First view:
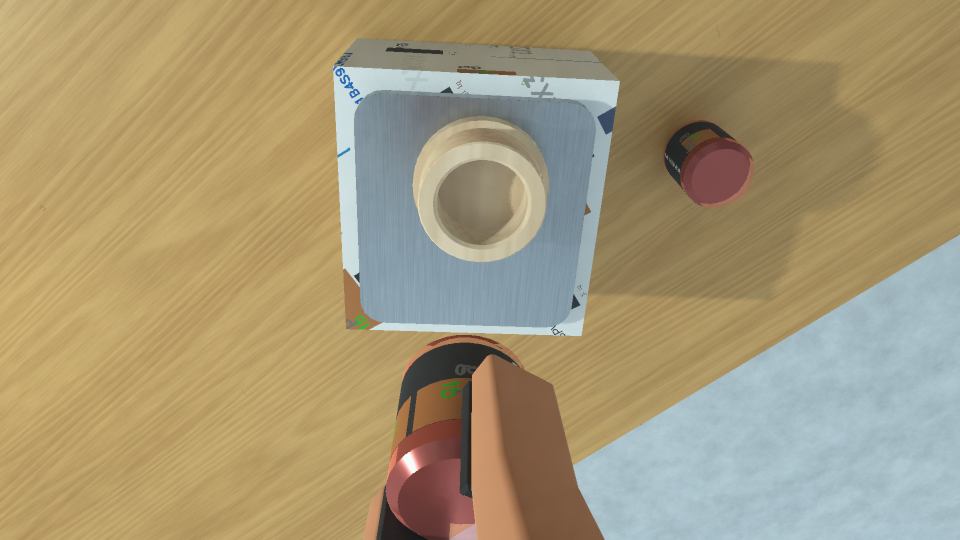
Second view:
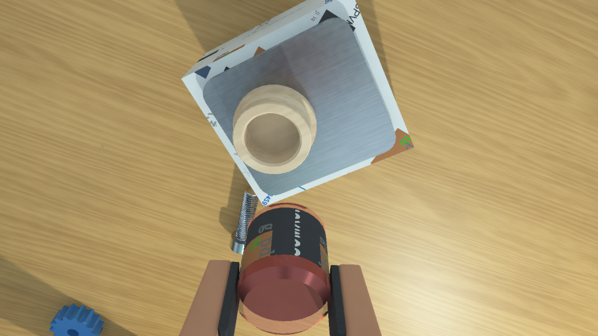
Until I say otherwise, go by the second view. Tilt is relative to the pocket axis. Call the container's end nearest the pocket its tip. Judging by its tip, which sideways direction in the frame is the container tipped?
Left
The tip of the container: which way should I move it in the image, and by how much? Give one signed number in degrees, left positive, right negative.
-3°
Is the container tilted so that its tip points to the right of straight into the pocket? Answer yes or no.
no
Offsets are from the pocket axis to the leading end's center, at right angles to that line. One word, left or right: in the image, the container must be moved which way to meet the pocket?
left
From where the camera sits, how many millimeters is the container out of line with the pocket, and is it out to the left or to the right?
10.5 mm, to the right
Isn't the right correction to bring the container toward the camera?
No
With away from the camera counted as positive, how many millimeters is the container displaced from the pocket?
-2.1 mm
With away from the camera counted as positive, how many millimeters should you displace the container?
2.1 mm
